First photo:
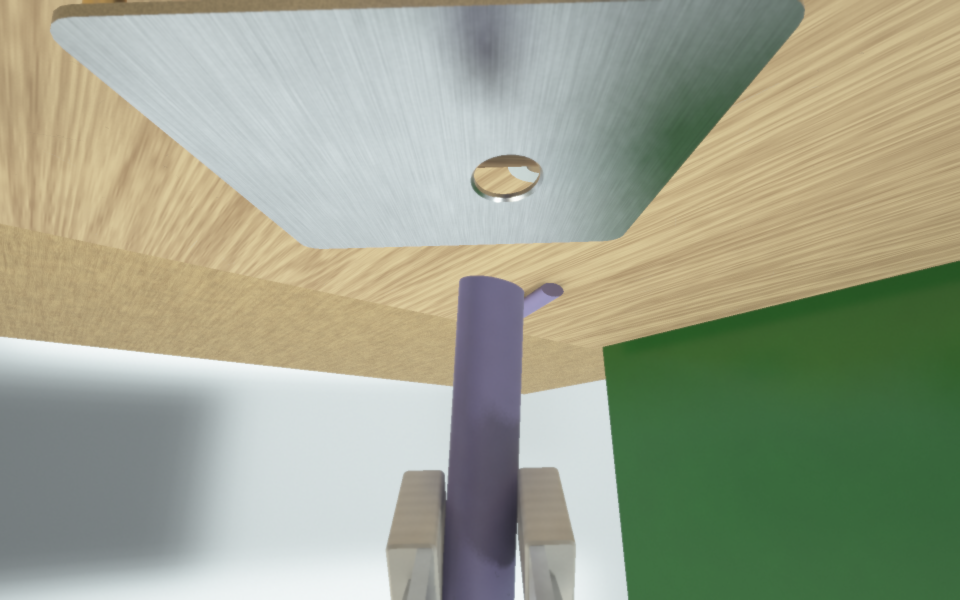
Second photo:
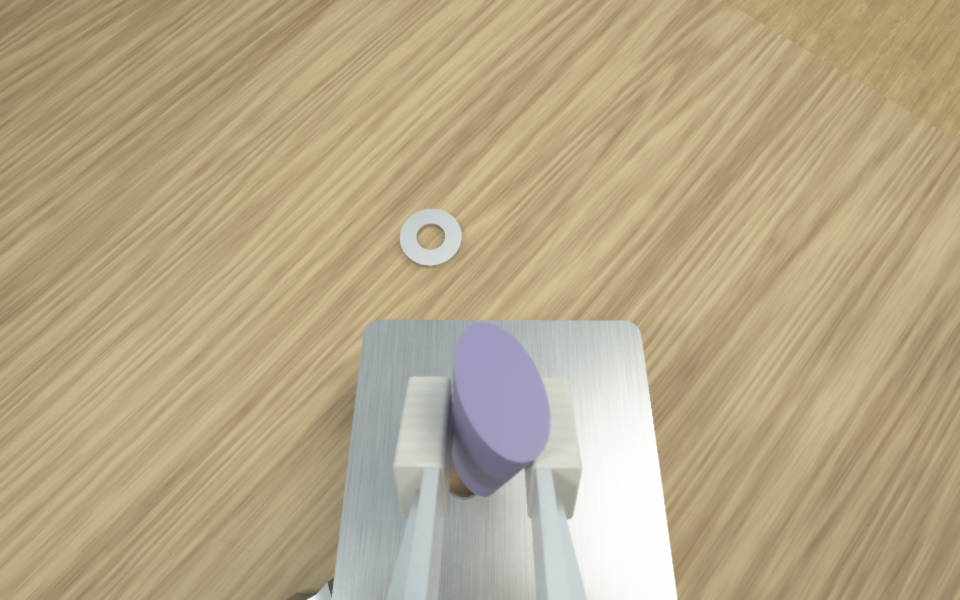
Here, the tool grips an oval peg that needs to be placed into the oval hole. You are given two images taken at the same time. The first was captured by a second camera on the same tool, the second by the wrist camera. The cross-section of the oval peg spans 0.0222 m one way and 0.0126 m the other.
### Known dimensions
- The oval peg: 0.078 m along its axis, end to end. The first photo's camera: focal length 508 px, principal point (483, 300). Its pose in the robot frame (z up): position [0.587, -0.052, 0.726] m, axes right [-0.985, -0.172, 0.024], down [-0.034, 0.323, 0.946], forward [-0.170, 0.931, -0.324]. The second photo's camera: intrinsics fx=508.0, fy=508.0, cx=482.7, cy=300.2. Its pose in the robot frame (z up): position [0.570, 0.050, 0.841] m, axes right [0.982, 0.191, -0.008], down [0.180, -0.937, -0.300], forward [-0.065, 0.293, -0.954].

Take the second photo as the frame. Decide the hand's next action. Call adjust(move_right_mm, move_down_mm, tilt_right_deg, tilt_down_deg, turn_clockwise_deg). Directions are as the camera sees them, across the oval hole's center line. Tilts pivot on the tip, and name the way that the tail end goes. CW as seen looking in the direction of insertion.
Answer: adjust(-4.1, -4.0, -4, -1, 22)
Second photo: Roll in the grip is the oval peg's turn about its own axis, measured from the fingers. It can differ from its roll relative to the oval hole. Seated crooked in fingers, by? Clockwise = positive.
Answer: -22.2°
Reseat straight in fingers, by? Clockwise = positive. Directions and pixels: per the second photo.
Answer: +22.2°
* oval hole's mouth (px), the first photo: (506, 180)
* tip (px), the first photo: (492, 288)
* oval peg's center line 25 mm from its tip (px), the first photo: (487, 403)
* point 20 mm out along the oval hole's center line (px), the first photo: (509, 262)
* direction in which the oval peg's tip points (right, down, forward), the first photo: [0.05, -0.98, 0.21]
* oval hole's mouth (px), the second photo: (464, 457)
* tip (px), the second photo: (475, 457)
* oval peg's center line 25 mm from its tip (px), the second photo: (480, 444)
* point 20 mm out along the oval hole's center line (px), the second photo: (462, 447)
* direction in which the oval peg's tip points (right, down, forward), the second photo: [-0.06, 0.41, 0.91]
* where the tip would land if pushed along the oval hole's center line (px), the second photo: (476, 469)
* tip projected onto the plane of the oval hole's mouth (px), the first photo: (489, 174)
